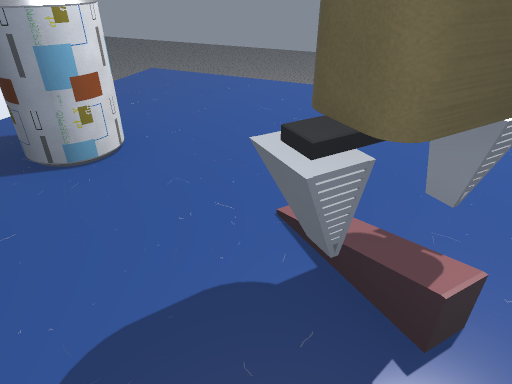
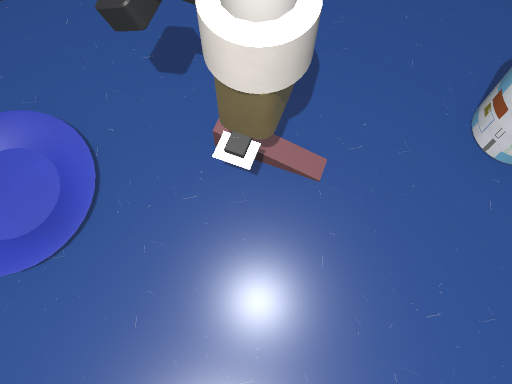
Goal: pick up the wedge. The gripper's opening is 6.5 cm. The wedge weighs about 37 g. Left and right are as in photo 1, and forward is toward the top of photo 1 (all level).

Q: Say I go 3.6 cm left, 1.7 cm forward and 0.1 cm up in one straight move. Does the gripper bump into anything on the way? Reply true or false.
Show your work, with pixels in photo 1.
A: Path of the gripper's tip: (387, 220) to (297, 197)
Height above the table: 3.4 cm to 3.5 cm
Nothing is in the way.
Answer: false
